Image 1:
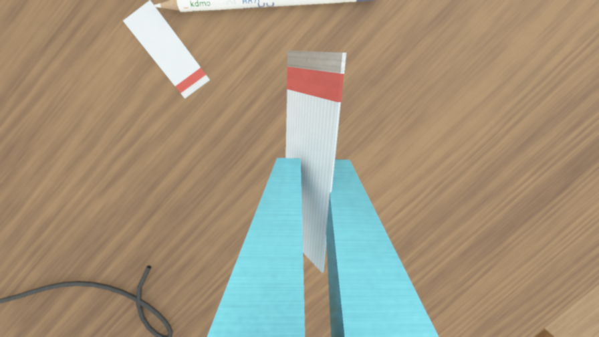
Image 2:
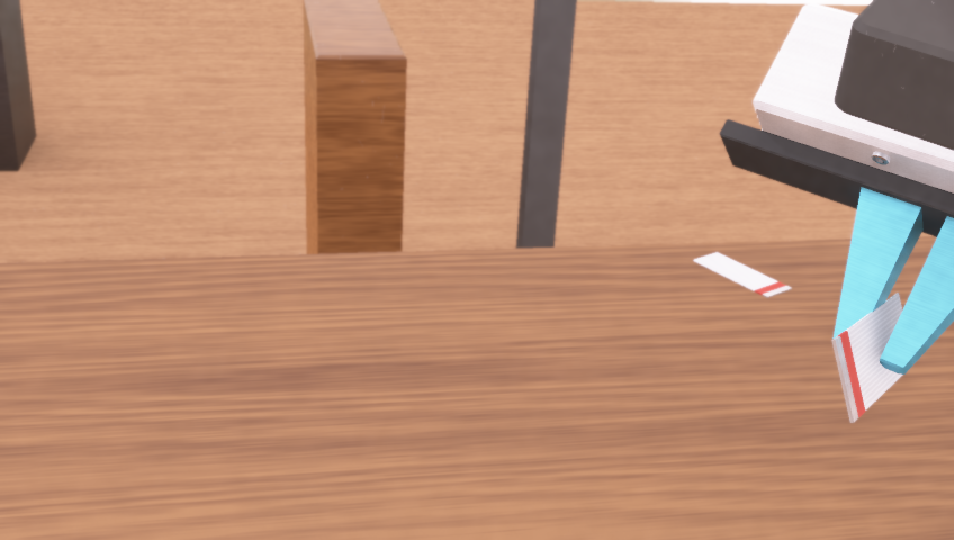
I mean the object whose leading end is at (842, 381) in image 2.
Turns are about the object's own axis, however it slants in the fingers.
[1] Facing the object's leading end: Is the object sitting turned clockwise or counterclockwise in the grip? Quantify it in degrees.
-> 31° counterclockwise
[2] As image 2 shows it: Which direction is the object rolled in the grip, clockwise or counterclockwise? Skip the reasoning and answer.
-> counterclockwise
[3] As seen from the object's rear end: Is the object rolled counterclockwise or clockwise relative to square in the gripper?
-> clockwise
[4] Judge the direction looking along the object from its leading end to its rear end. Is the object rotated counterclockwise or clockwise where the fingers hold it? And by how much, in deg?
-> 31° counterclockwise
